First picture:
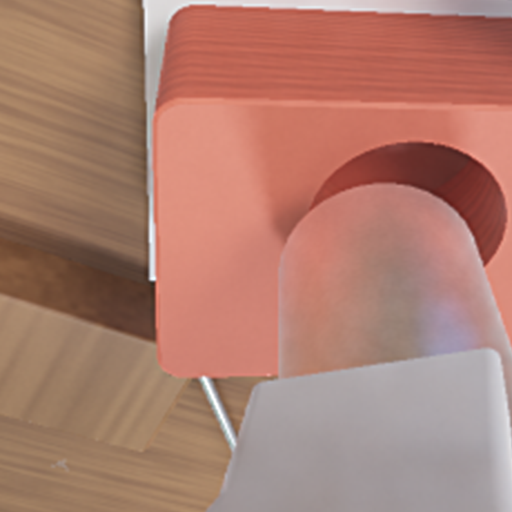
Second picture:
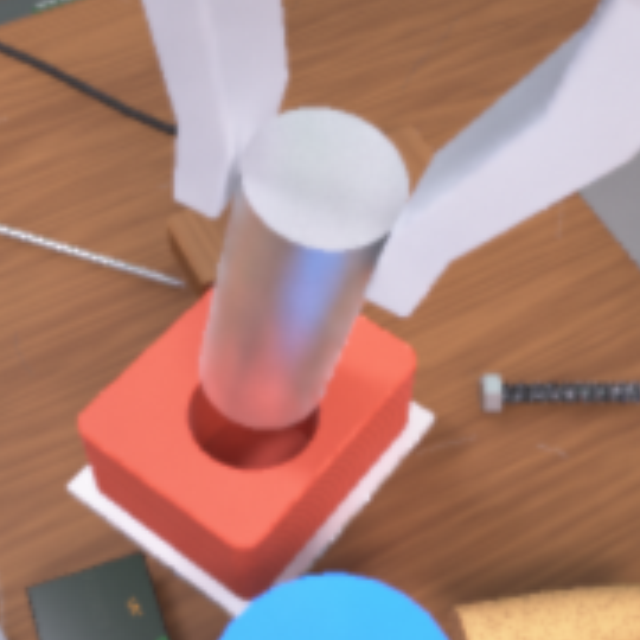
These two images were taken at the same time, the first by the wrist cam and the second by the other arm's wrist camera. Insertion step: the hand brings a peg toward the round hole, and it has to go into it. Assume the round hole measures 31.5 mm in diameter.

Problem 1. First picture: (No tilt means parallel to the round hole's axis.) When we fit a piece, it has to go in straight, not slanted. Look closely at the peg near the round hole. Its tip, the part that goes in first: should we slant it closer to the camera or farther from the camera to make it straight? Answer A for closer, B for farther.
A

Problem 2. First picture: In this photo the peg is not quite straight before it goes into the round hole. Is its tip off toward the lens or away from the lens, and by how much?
Away from the lens, 12°

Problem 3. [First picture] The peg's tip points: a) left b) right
a

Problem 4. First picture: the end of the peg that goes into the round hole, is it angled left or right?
left
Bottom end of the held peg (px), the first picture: (380, 275)
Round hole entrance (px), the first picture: (408, 225)
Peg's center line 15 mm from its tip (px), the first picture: (389, 326)
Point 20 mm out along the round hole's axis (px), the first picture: (421, 310)
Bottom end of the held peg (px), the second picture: (263, 369)
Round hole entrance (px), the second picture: (253, 411)
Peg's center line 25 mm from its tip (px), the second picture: (280, 317)
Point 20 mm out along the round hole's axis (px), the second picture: (250, 364)
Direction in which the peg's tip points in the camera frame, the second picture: [-0.18, 0.46, 0.87]
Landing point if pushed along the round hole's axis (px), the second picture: (264, 395)
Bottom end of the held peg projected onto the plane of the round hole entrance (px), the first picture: (375, 229)

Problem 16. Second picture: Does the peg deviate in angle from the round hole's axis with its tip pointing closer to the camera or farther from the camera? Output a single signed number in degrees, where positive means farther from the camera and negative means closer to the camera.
8
